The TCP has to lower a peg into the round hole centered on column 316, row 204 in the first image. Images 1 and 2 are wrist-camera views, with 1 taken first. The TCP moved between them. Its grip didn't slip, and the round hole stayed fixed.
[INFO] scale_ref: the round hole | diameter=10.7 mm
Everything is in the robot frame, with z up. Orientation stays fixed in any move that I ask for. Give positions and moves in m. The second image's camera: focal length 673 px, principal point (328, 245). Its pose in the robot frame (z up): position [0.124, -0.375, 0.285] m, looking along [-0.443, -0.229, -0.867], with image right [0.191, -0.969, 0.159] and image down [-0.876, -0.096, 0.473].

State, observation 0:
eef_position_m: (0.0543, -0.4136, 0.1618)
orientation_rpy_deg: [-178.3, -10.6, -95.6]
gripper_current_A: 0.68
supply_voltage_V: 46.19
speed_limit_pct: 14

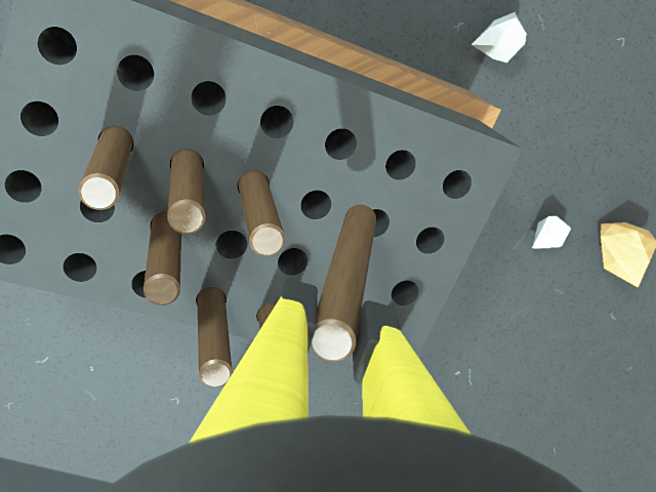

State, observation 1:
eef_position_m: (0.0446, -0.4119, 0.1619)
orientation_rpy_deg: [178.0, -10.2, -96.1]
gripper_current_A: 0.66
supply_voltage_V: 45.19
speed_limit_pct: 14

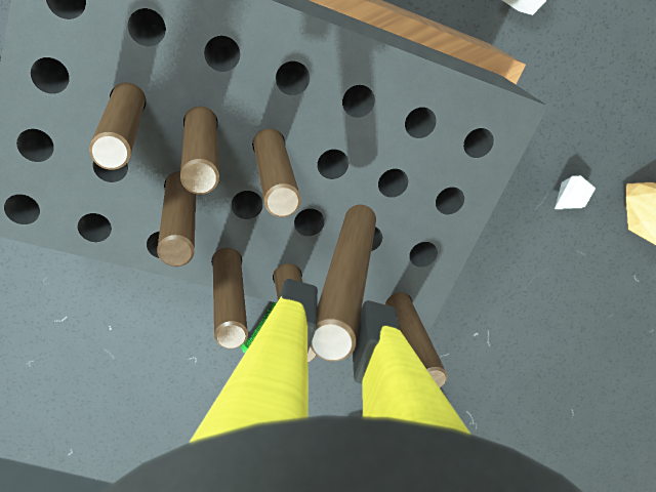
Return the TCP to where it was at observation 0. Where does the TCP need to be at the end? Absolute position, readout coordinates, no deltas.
(0.0543, -0.4136, 0.1618)
